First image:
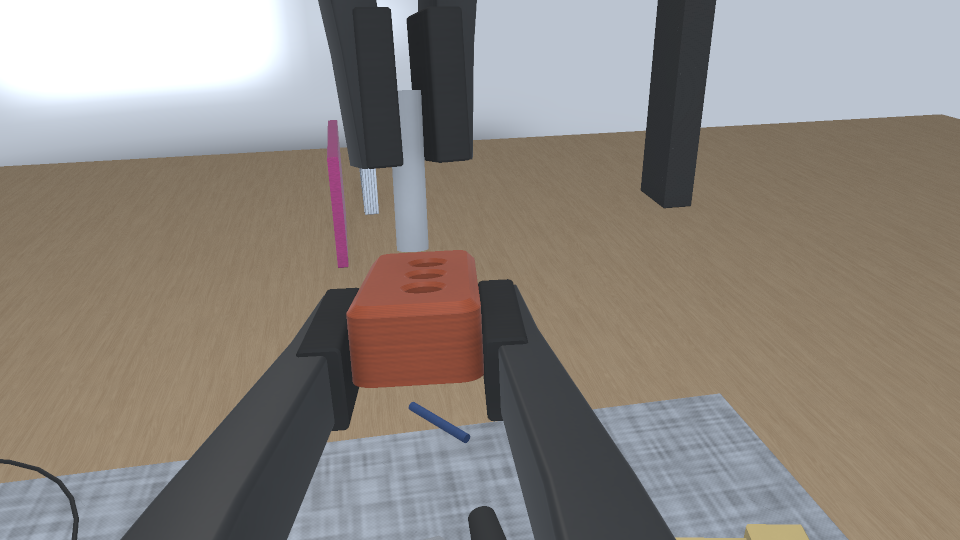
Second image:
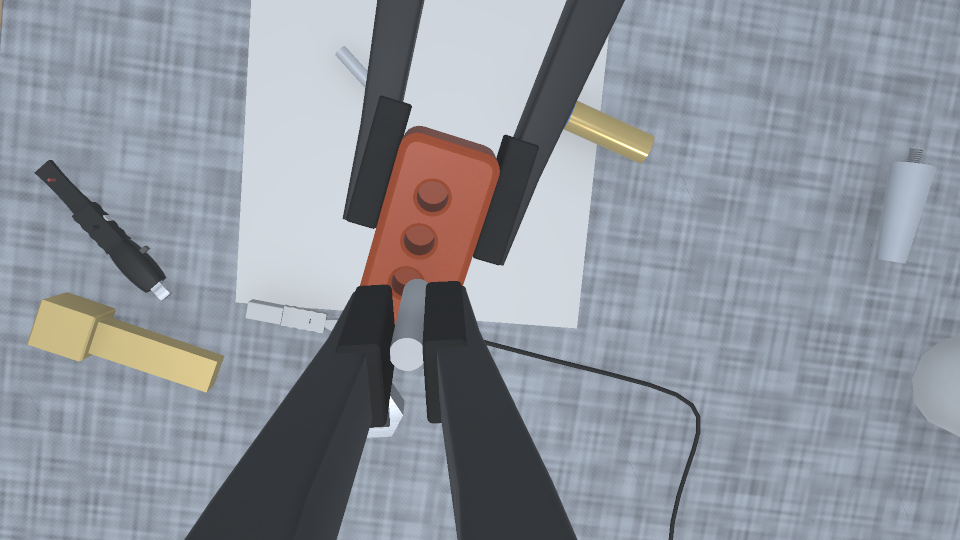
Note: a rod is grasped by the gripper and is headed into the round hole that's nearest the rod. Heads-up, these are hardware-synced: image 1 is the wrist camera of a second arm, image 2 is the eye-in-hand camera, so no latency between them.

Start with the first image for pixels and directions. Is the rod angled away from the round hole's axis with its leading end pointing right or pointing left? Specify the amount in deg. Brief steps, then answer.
Leading end at [412, 249]
30 mm back along its center line: [406, 123]
If it were straight, that would be at [403, 123]
The difference has a component of 2.3 px right
At about 4.29 px/mm, that's 2.3 / 4.29 = 0.5 mm
Its tail end leans asin(0.5 / 30) = 1° that way, so its leading end points left
Final answer: Left, 1°

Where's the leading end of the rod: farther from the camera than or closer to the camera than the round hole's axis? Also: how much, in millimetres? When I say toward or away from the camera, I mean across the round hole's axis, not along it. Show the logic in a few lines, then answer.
The first image: leading end at [412, 249], round hole at [427, 262]
The second image: leading end at [417, 292], round hole at [406, 283]
Let g be the gap along the axis, d the offset away from the first image's camera, and s the offset to the right in the first image
s ≈ -3.4 mm
In the first image it looks 3.5 mm out along the axis: 0.98 g + 0.21 d = 3.5
In the second image it looks 1.8 mm out along the axis: 0.34 g + 0.94 d - 0.06 s = 1.8
Solving: g = 3.5 mm, d = 0.4 mm
Final answer: Farther, 0.4 mm

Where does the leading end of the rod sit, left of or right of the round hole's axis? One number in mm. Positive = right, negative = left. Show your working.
Leading end at [412, 249], round hole at [427, 262]
Gap along the axis ≈ 3.5 mm
Pushed straight in, it lands at [413, 263]
Its miss has a component of 13.9 px left
Scale that way ≈ 4.11 px/mm
Offset = 13.9 / 4.11 = 3.4 mm
Final answer: -3.4
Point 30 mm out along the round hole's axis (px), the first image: [419, 137]
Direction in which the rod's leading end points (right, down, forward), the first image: [0.03, 0.98, 0.22]
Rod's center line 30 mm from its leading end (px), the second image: [409, 340]
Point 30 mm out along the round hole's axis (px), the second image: [398, 328]
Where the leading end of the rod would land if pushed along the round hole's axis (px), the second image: [418, 288]
